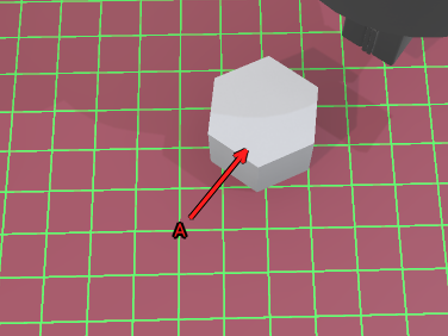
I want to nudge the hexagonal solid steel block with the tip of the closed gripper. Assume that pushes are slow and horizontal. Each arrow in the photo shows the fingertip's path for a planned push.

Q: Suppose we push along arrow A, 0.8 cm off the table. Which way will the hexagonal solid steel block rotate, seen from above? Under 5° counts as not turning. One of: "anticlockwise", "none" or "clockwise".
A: none
